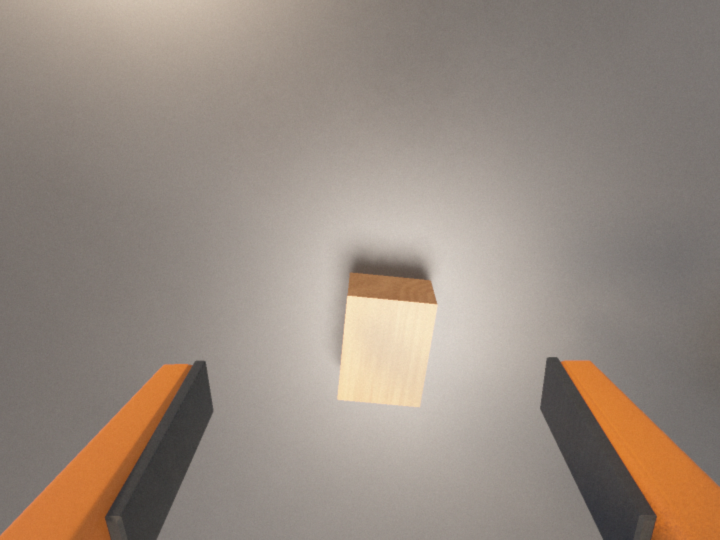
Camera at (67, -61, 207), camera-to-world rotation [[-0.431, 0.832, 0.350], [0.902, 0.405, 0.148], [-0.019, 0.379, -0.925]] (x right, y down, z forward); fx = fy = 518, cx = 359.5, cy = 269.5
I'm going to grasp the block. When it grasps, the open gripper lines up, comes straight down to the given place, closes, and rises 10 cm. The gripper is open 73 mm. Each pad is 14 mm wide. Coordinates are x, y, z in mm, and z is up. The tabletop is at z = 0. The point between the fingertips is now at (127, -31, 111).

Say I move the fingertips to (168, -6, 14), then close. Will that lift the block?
Yes
